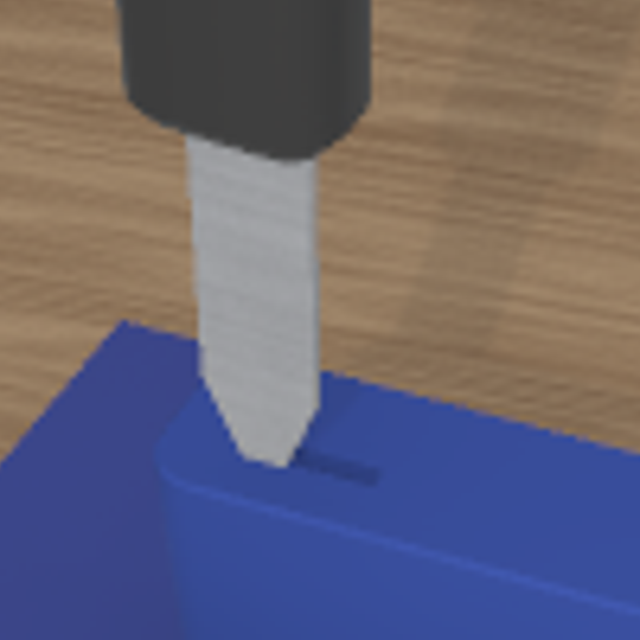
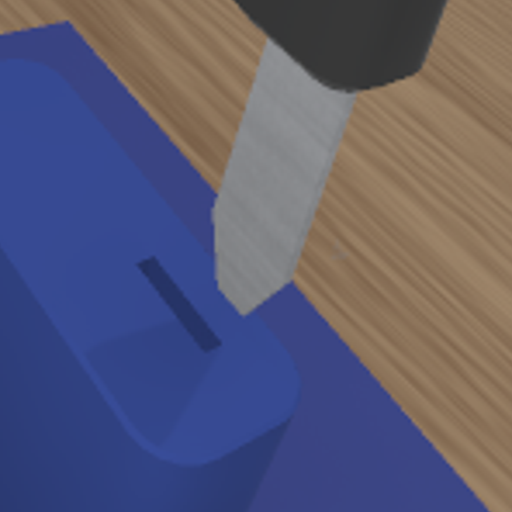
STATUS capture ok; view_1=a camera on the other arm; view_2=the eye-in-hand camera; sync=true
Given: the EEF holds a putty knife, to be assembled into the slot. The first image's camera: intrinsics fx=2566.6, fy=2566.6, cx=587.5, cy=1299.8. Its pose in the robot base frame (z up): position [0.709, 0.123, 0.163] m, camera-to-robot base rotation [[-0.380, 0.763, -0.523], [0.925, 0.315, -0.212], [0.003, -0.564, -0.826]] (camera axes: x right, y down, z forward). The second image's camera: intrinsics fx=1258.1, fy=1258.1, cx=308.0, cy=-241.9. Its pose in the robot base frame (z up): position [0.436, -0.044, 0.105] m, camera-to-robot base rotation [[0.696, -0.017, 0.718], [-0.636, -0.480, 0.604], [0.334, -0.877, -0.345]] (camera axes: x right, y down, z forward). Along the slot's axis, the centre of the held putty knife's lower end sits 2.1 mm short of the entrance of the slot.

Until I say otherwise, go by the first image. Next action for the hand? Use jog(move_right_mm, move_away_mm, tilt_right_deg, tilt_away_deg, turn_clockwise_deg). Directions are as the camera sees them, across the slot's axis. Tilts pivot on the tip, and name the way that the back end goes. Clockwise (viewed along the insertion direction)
jog(5.2, 1.8, -4, -1, 0)
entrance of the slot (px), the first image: (318, 462)
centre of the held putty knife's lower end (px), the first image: (264, 460)
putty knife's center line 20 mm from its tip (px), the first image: (256, 273)
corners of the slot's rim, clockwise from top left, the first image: (264, 438), (384, 470), (373, 486), (252, 453)
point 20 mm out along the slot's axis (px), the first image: (300, 280)
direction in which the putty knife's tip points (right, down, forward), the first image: [-0.07, 0.58, 0.81]
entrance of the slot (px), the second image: (178, 303)
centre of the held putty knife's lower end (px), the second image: (232, 300)
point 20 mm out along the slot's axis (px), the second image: (235, 163)
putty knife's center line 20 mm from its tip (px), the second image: (280, 156)
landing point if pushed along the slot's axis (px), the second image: (226, 314)
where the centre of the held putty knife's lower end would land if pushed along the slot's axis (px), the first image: (266, 478)
